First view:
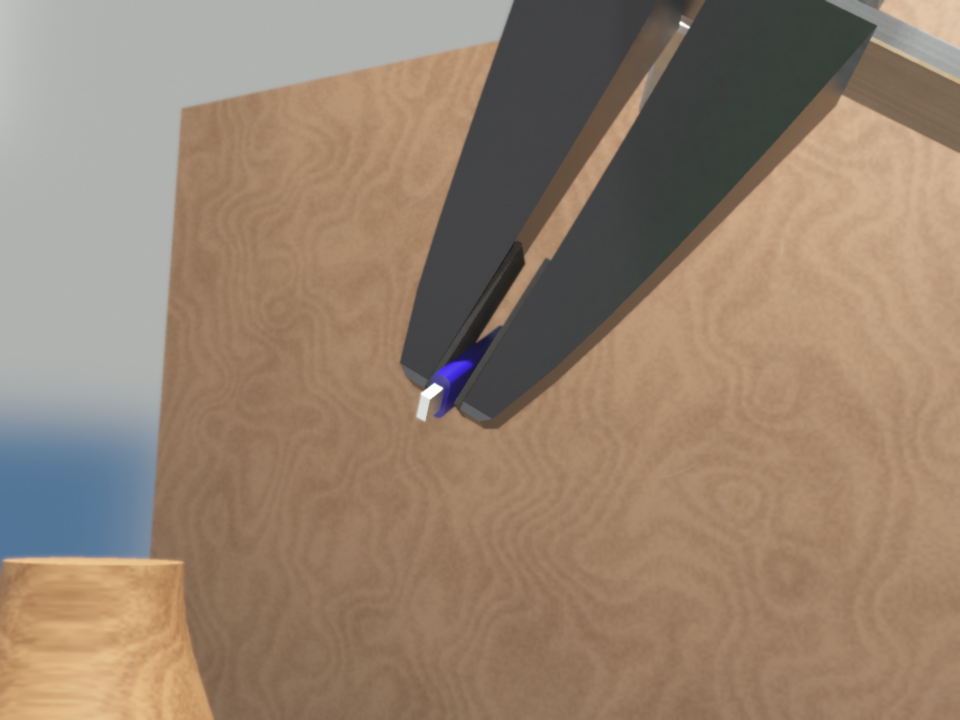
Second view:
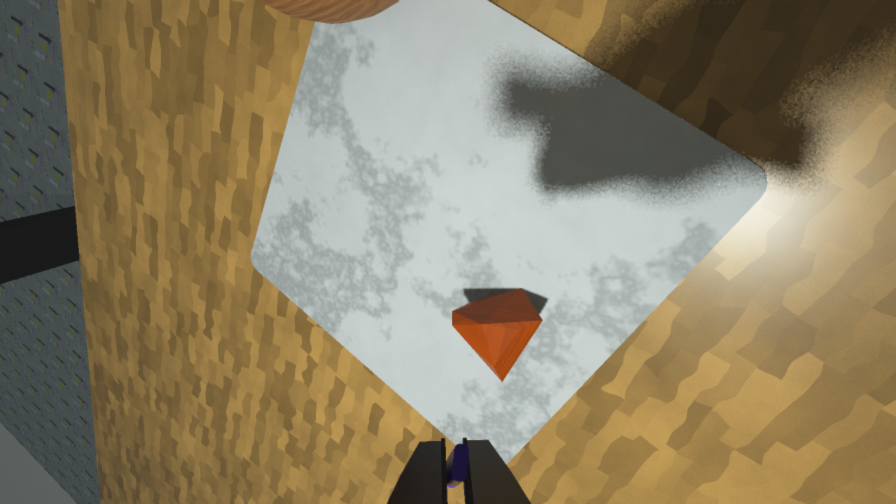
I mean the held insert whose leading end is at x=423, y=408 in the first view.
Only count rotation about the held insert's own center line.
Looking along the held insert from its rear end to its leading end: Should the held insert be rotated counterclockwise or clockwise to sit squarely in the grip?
Counterclockwise

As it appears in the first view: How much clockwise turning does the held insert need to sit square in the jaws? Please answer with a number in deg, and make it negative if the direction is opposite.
8

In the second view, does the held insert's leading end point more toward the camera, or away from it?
Away
